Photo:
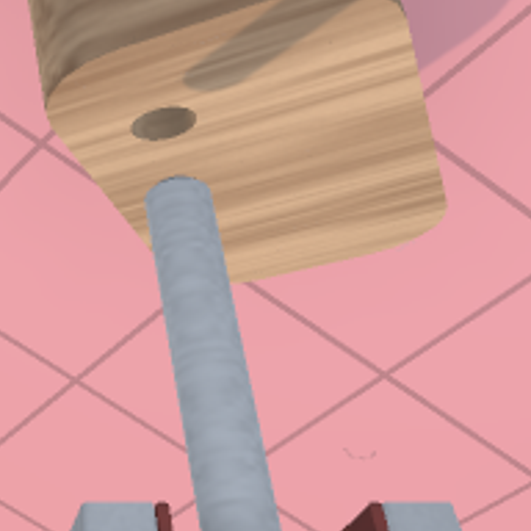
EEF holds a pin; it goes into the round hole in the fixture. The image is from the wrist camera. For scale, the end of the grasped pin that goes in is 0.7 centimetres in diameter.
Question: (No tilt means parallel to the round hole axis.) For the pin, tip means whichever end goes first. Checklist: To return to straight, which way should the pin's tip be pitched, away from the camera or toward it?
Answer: The tip should be pitched 7° toward the camera.

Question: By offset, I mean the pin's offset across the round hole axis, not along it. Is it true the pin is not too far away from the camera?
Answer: Yes
